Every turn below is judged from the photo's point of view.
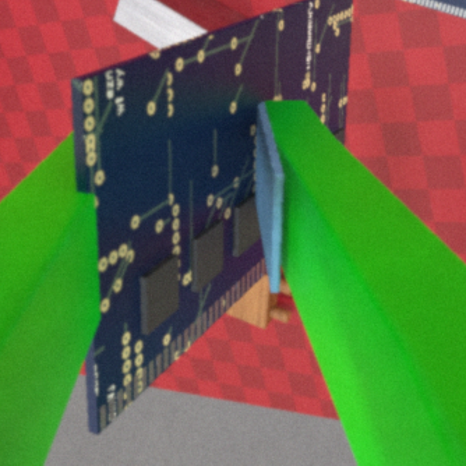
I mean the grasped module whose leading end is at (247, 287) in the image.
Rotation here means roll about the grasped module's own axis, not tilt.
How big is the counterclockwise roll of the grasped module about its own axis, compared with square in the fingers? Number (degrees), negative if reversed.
-30
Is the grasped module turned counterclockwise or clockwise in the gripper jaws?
clockwise
